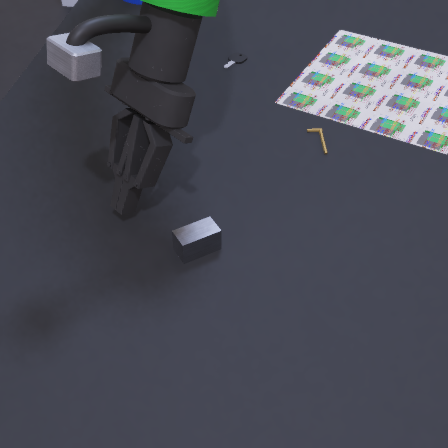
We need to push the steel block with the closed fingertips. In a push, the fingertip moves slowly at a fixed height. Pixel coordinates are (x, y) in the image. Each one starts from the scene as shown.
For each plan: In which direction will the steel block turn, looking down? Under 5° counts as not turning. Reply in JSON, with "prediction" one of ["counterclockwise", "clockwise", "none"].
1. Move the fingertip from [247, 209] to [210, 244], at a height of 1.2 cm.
{"prediction": "clockwise"}
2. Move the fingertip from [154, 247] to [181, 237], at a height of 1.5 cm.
{"prediction": "clockwise"}
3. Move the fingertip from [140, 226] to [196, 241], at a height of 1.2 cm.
{"prediction": "counterclockwise"}
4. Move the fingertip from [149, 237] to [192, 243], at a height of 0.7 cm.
{"prediction": "counterclockwise"}
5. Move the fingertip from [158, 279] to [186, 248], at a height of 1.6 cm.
{"prediction": "none"}
